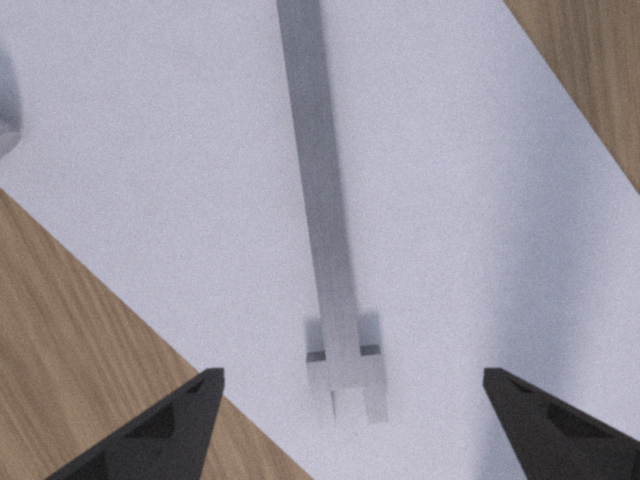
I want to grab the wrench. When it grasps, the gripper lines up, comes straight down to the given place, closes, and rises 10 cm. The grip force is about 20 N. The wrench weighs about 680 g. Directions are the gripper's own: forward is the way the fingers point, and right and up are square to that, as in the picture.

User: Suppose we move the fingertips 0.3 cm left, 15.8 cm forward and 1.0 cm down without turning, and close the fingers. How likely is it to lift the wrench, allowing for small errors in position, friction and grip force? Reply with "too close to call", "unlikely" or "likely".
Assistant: likely

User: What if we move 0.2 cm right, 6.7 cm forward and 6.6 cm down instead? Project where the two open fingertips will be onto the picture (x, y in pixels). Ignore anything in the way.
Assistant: (266, 424) and (421, 423)

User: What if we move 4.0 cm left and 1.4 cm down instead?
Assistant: (84, 422) and (336, 422)
